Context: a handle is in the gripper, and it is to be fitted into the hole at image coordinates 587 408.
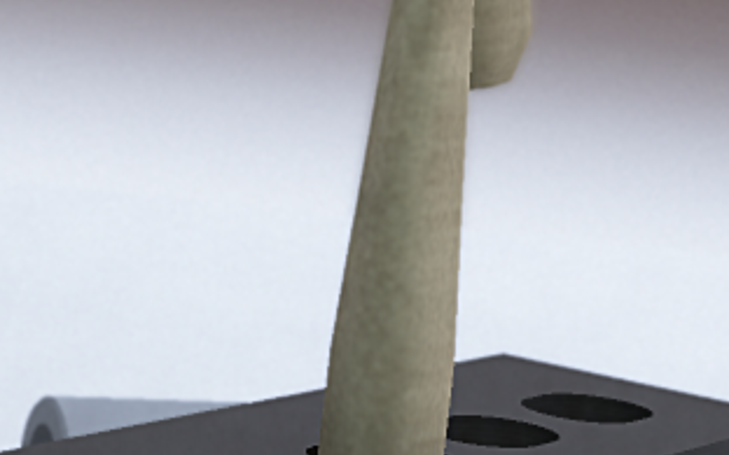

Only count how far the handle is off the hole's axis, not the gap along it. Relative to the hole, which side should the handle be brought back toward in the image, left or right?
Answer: Right
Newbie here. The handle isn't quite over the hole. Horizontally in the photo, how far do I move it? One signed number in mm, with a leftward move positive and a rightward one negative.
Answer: -12.6 mm
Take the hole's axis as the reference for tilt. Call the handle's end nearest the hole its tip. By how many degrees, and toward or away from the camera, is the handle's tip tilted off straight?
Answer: 6 degrees, away from the camera.
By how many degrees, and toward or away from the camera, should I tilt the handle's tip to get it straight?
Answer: 6 degrees, toward the camera.
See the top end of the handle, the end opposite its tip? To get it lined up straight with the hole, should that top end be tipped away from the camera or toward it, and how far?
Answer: Away from the camera, 6 degrees.
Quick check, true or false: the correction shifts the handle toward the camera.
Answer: True
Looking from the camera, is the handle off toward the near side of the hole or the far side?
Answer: Far side
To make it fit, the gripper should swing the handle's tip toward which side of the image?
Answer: Left
